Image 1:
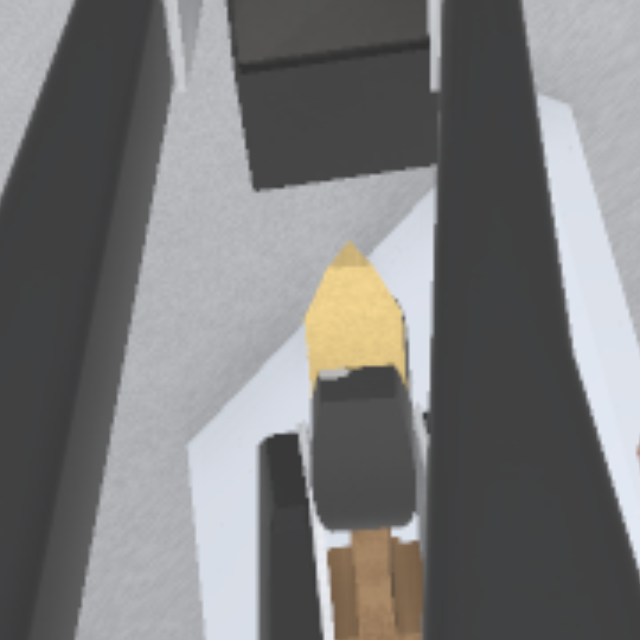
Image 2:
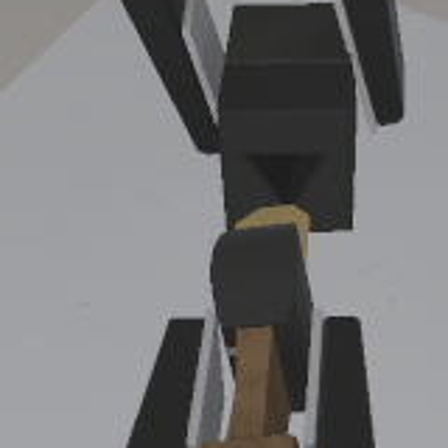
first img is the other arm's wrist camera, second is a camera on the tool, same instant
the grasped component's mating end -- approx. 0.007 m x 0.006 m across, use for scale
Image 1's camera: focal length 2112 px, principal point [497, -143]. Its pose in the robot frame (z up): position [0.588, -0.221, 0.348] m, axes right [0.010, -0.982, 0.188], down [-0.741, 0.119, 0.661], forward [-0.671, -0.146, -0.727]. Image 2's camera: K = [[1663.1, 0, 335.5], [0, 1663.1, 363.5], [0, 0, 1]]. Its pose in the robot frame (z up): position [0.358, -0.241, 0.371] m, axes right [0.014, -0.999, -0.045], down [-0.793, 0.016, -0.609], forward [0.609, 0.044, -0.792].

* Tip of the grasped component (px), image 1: [349, 257]
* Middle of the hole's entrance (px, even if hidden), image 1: [336, 119]
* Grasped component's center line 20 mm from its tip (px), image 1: [365, 455]
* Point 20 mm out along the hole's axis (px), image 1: [354, 338]
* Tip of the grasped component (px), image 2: [278, 214]
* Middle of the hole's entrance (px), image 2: [285, 174]
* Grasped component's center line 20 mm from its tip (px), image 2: [266, 353]
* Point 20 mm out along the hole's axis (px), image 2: [274, 292]
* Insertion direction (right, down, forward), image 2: [0.03, -0.63, 0.78]
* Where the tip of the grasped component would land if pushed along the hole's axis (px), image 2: [284, 155]
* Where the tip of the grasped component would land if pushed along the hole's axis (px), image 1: [339, 138]
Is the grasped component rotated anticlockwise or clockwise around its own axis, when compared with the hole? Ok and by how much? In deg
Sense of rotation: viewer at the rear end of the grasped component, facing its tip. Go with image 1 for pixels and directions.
Anticlockwise, 6.9°
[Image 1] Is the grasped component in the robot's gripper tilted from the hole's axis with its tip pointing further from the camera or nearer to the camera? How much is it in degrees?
Nearer, 2.7°
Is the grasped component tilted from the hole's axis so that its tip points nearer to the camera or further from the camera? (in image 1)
Nearer
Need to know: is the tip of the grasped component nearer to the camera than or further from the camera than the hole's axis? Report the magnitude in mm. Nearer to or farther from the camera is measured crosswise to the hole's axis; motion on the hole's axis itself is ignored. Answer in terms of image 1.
Nearer, 2.2 mm
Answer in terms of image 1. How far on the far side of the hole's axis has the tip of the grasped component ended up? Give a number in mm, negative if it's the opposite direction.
-2.2
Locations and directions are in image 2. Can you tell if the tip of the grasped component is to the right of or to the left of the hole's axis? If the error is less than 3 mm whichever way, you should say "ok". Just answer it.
ok
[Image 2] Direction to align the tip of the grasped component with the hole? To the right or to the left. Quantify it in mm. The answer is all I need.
Right, 0.4 mm
